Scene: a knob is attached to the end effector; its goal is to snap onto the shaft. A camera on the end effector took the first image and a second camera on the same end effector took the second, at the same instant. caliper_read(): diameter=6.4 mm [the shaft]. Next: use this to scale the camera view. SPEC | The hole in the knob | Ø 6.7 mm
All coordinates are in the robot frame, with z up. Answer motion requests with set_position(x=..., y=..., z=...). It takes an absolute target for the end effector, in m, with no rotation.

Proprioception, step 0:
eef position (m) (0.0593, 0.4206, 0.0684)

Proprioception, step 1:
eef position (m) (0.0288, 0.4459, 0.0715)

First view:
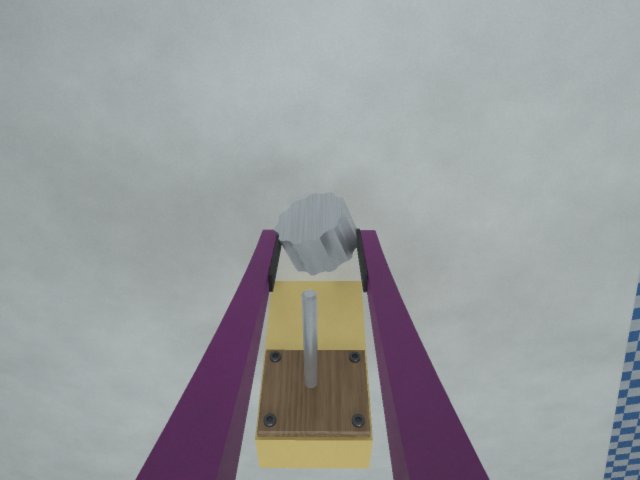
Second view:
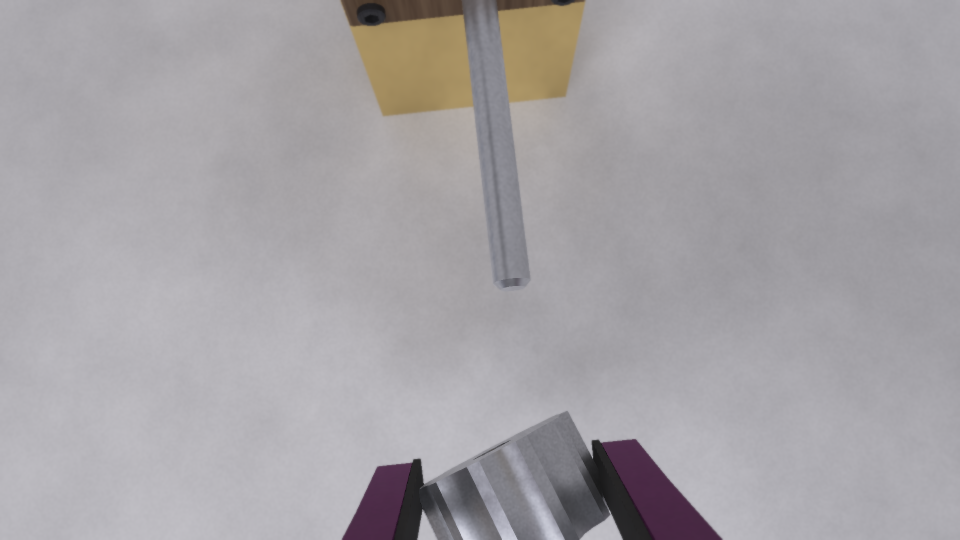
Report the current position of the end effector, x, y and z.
(0.0288, 0.4459, 0.0715)

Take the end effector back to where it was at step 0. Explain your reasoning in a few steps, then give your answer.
Now at (0.0288, 0.4459, 0.0715)
Move by (0.0305, -0.0253, -0.0031)
x: 0.0288 + 0.0305 = 0.0593
y: 0.4459 - 0.0253 = 0.4206
z: 0.0715 - 0.0031 = 0.0684
Final answer: set_position(x=0.0593, y=0.4206, z=0.0684)
